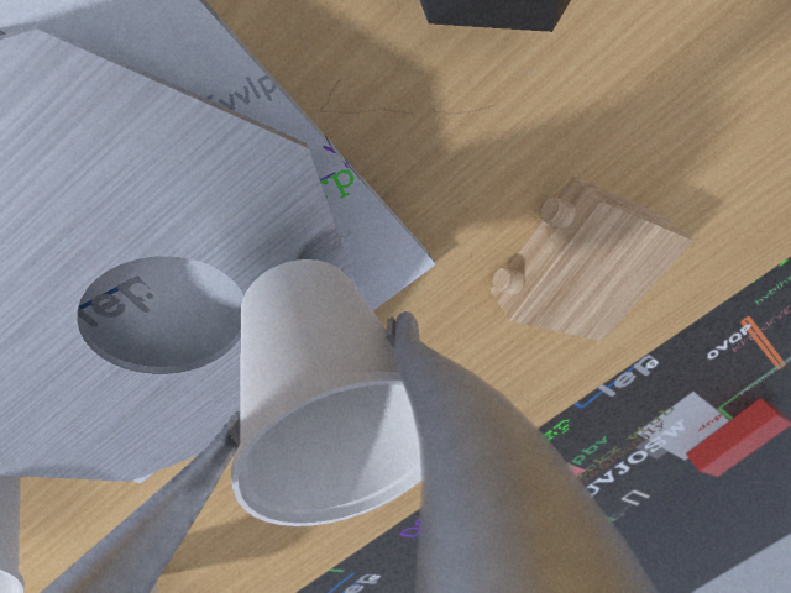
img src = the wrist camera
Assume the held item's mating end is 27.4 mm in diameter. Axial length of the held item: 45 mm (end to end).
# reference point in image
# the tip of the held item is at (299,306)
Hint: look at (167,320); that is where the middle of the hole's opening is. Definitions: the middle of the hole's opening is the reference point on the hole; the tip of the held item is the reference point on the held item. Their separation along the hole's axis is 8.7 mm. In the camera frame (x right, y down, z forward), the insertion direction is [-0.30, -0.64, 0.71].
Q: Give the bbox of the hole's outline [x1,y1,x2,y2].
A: [77, 256, 247, 374]
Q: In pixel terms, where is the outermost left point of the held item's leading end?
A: (241,315)
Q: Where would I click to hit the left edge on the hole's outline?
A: (80,332)
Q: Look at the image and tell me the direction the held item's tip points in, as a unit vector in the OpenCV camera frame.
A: [-0.33, -0.62, 0.71]
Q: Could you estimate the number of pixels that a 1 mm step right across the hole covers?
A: 4.4
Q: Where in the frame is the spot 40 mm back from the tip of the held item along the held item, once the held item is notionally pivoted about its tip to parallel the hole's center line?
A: (336,442)
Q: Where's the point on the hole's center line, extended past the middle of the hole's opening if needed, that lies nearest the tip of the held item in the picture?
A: (167,345)
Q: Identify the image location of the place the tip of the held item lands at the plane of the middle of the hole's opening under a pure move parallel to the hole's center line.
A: (292,283)
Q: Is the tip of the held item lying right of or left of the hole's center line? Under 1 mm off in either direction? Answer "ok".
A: right
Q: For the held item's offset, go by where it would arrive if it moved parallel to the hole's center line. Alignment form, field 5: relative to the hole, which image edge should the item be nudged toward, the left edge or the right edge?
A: Left edge
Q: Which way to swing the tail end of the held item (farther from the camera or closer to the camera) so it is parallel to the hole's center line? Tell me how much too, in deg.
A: farther, 1°
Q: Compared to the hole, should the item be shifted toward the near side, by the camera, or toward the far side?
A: Toward the far side, 6 mm.
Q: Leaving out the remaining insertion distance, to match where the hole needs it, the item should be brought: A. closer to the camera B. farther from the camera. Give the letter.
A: B
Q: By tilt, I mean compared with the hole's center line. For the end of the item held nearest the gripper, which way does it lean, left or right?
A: right
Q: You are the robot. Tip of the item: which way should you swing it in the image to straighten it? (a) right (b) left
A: a
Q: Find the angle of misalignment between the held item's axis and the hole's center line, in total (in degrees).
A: 2°
